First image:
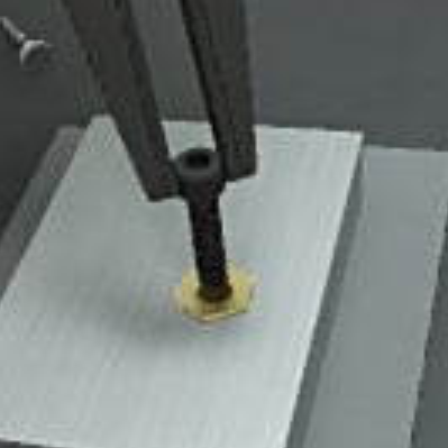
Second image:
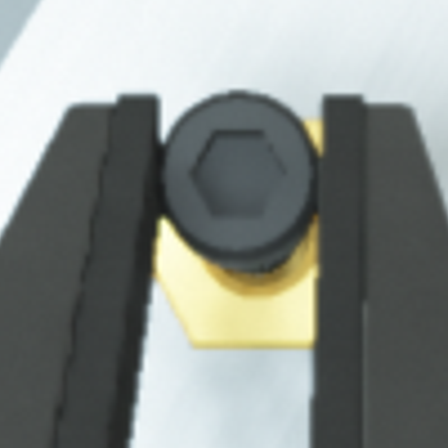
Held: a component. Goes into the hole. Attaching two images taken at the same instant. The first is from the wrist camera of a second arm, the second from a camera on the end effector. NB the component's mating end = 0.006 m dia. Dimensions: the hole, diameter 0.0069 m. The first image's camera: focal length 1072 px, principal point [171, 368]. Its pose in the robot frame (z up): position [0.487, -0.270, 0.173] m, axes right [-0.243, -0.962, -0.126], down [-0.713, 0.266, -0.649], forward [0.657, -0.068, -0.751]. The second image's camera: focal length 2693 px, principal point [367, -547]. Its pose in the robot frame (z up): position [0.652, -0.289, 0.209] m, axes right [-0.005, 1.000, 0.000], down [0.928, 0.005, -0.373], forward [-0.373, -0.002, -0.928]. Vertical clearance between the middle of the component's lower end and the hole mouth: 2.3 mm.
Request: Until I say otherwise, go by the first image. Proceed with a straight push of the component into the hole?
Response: Yes. It's lined up and straight, so guide it straight in.
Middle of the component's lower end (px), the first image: [213, 279]
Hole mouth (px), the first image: [214, 288]
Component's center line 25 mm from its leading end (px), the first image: [199, 178]
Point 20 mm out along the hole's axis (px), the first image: [203, 210]
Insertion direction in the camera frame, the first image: [0.13, 0.65, 0.75]
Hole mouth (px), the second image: [258, 230]
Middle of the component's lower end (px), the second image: [257, 228]
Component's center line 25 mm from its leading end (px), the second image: [240, 181]
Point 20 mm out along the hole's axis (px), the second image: [245, 195]
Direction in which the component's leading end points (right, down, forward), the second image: [0.00, 0.37, 0.93]
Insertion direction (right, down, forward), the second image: [0.00, 0.37, 0.93]
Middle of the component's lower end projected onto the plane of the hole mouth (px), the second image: [258, 232]
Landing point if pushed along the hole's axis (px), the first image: [214, 287]
